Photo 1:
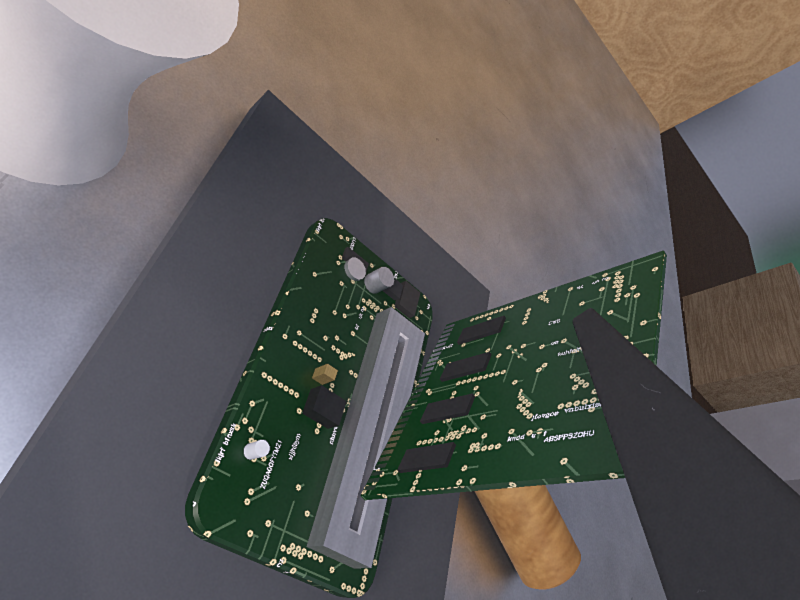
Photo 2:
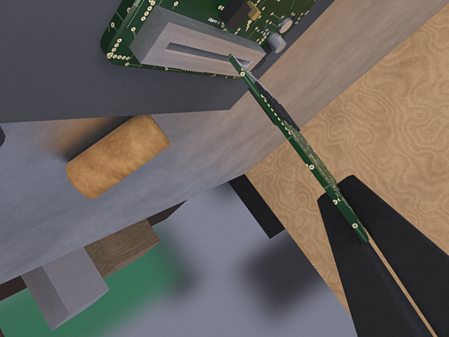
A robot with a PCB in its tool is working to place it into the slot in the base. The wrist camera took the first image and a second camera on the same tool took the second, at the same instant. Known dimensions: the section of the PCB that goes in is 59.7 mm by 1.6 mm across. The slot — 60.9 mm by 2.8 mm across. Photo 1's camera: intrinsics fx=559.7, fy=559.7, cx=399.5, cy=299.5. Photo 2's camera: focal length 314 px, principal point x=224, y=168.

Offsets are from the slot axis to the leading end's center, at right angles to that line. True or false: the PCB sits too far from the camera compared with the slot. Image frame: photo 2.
False

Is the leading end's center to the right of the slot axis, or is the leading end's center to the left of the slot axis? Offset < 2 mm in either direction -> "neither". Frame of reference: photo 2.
right

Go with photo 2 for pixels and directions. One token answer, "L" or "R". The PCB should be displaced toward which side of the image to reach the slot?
L

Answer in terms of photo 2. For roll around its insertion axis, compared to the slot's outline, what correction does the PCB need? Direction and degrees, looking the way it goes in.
Counterclockwise 14°

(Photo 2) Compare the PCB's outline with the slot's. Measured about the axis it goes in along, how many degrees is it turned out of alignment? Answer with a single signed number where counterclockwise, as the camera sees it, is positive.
-14 degrees

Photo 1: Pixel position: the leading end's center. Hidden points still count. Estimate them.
x=410, y=400

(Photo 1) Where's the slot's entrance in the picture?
x=382, y=422

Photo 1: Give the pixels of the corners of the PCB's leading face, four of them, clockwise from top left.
x=444, y=326, x=447, y=330, x=365, y=496, x=361, y=492

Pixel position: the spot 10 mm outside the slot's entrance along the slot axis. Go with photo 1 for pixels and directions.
x=406, y=415

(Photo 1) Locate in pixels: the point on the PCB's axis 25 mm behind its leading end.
x=487, y=381

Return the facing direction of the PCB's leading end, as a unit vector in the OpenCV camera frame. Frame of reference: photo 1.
[-0.71, 0.29, 0.65]

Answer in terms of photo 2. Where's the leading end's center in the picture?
x=253, y=78

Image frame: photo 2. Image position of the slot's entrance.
x=217, y=57

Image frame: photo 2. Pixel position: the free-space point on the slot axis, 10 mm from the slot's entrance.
x=231, y=75

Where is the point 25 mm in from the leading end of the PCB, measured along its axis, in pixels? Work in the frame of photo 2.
x=292, y=130

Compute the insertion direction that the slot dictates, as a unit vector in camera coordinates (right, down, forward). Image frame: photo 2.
[-0.58, -0.79, 0.17]

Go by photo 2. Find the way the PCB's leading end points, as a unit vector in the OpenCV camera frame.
[-0.55, -0.81, 0.17]

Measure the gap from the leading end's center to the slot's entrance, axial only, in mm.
17.6

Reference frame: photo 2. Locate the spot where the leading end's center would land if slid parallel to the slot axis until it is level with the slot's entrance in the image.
x=226, y=45

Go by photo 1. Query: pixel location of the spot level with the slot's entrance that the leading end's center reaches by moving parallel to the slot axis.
x=366, y=413

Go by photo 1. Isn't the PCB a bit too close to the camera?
Yes

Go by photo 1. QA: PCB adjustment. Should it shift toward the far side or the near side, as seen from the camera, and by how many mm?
Far side, 5.0 mm
